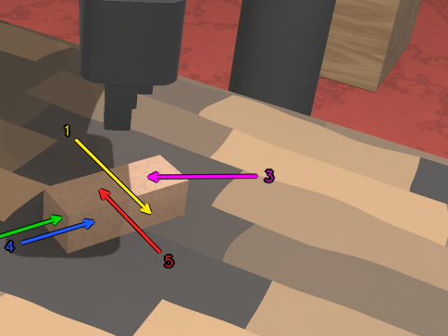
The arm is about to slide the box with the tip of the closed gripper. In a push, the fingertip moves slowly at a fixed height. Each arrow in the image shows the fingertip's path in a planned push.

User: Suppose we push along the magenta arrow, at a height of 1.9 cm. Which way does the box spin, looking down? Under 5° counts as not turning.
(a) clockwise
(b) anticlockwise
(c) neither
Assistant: b

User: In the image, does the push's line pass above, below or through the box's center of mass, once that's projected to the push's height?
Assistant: Above it

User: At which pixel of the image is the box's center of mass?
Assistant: (116, 201)

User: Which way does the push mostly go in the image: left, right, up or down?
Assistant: left

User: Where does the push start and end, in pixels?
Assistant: From (256, 176) to (149, 177)
